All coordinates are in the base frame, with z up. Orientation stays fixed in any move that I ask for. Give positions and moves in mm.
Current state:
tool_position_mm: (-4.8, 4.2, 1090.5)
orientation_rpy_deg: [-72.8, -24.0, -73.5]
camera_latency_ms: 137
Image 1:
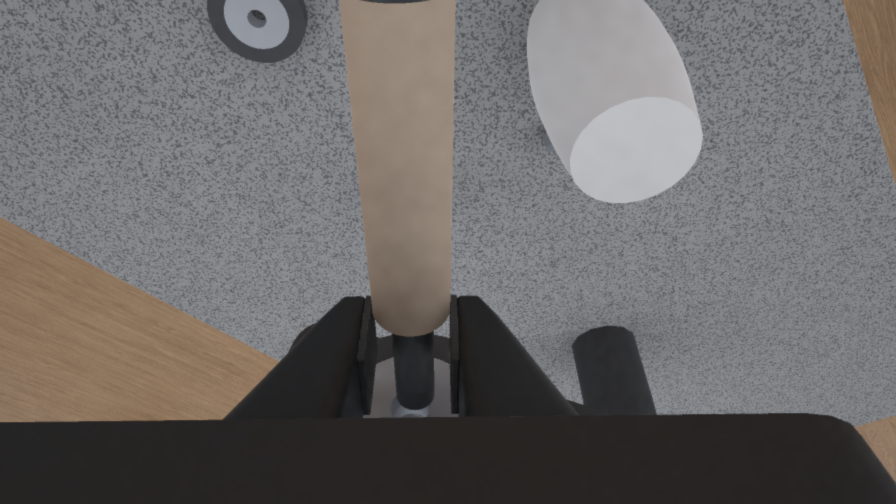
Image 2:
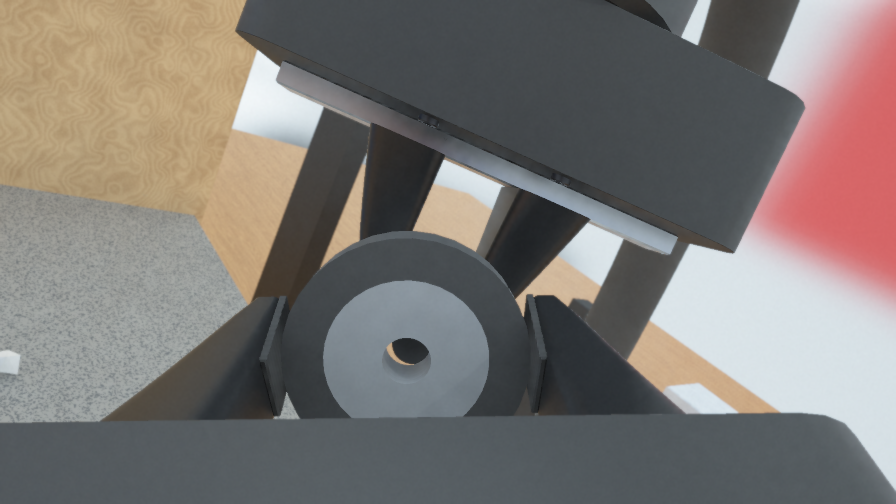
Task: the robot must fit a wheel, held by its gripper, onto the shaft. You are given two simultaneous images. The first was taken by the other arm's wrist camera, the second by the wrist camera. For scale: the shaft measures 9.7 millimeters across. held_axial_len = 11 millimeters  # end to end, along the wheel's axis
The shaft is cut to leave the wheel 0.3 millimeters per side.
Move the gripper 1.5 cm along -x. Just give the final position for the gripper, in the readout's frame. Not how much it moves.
(-19.8, 4.2, 1090.5)
